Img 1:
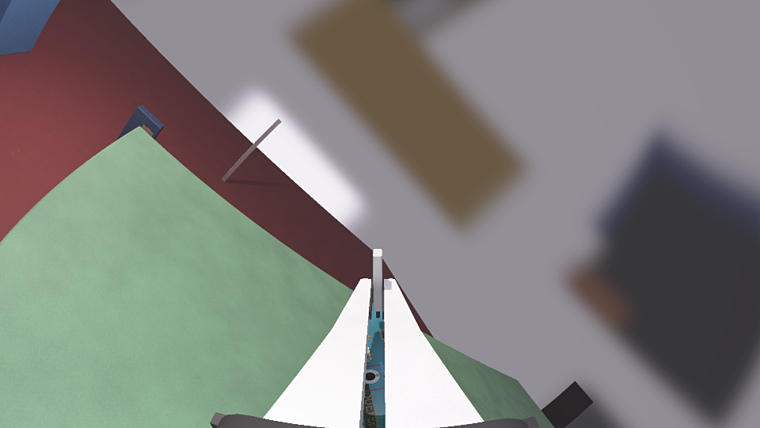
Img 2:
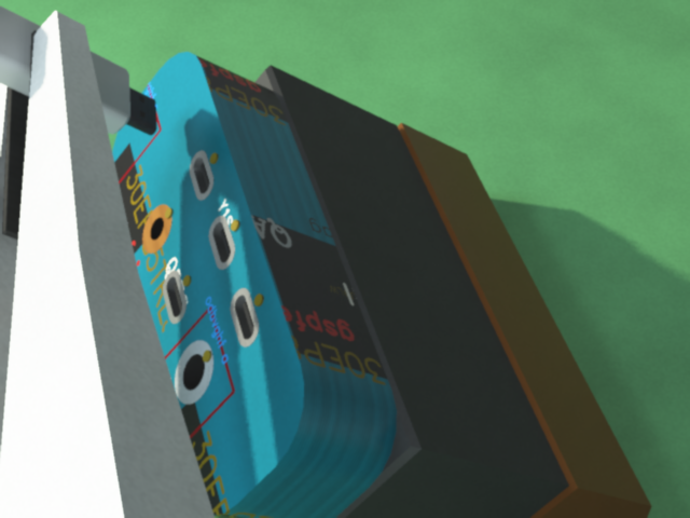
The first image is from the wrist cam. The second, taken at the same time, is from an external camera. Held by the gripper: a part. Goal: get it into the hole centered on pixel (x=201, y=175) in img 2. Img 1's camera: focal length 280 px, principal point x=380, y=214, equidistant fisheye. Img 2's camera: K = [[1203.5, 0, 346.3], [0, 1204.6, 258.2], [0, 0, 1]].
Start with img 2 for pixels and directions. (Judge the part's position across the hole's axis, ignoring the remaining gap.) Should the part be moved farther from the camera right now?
No
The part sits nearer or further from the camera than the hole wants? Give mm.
Further, 12.5 mm.
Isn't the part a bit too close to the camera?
No
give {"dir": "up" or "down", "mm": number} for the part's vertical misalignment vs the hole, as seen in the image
{"dir": "up", "mm": 6.4}
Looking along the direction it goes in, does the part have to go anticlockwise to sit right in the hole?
Yes
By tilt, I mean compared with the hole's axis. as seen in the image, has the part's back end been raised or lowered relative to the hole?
it's been raised.
